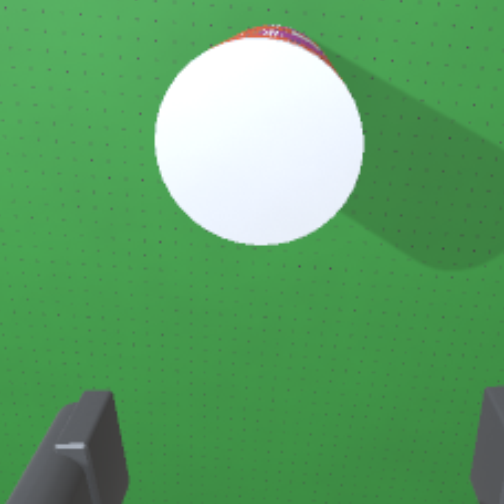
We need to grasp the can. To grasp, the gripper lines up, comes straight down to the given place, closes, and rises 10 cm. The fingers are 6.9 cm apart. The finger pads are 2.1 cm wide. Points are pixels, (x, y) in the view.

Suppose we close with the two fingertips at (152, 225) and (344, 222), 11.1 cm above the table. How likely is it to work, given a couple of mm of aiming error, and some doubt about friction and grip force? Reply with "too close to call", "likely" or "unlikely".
unlikely
